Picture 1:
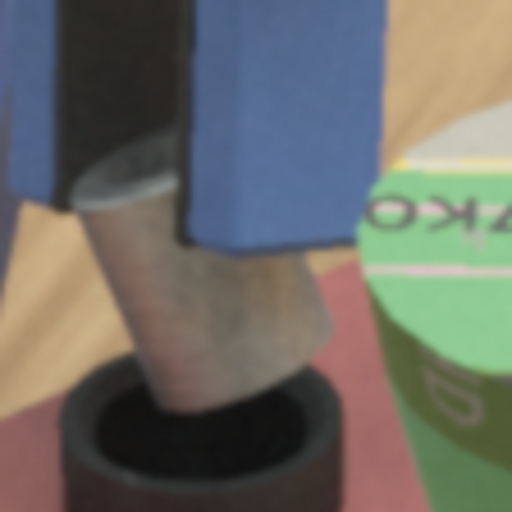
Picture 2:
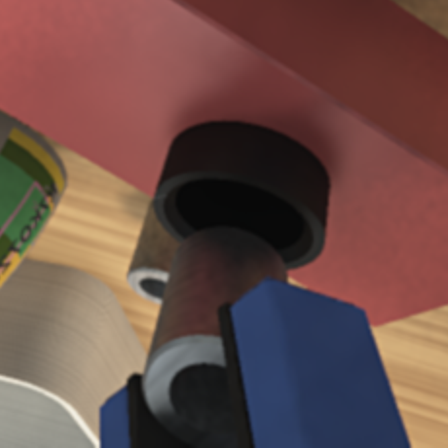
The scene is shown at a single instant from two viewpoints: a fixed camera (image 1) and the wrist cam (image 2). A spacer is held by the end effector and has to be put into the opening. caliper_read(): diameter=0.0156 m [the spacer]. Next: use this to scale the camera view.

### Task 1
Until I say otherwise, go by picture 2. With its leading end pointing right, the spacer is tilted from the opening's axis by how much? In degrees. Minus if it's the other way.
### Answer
-3

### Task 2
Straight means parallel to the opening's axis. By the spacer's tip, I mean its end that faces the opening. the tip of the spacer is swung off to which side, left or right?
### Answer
left

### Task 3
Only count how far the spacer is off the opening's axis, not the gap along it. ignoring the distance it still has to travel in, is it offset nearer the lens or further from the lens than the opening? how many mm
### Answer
further from the lens, 4 mm

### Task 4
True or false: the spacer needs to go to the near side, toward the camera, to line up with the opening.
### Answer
True

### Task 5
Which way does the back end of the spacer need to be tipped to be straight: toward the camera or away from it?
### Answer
The back end needs to be tipped away from the camera.

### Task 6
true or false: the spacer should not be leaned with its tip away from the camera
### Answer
true
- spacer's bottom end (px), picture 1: (245, 362)
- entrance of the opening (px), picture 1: (200, 414)
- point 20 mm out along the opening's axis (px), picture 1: (195, 198)
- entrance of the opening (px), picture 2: (236, 224)
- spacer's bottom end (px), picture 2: (228, 277)
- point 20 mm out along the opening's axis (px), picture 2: (203, 383)
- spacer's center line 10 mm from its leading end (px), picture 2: (220, 336)
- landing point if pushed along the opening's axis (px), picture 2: (236, 239)
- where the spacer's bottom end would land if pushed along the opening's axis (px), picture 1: (246, 420)

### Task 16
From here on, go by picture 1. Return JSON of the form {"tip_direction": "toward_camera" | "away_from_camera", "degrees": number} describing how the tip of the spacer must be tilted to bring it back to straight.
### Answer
{"tip_direction": "away_from_camera", "degrees": 12}

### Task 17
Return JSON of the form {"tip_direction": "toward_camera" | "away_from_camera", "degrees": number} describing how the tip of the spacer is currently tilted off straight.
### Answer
{"tip_direction": "toward_camera", "degrees": 12}
